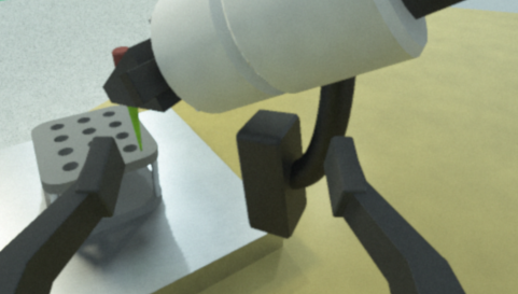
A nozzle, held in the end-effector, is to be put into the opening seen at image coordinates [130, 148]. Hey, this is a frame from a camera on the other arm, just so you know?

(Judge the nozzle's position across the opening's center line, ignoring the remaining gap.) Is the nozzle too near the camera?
Yes

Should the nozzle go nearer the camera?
No

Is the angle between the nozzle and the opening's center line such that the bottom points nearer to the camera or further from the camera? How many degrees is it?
further, 5°

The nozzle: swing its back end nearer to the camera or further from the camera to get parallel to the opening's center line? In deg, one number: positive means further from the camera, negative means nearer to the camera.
+5

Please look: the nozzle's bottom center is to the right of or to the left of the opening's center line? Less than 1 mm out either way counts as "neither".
right

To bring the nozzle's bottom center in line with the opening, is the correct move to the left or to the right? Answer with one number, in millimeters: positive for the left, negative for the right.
+7.0

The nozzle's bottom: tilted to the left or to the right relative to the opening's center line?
right

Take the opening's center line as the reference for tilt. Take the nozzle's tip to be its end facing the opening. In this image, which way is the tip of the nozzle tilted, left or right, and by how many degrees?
Right, 4 degrees

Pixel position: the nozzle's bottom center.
[141, 150]

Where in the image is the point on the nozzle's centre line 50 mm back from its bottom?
[128, 84]

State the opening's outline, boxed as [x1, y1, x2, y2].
[122, 144, 137, 152]

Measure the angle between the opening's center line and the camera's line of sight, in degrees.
58°

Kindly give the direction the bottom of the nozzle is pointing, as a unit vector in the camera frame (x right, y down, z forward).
[0.04, 0.89, 0.45]

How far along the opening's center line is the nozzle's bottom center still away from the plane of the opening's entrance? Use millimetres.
2.2 mm

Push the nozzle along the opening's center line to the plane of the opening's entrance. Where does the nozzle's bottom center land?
[141, 153]

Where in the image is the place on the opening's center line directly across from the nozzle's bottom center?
[129, 145]
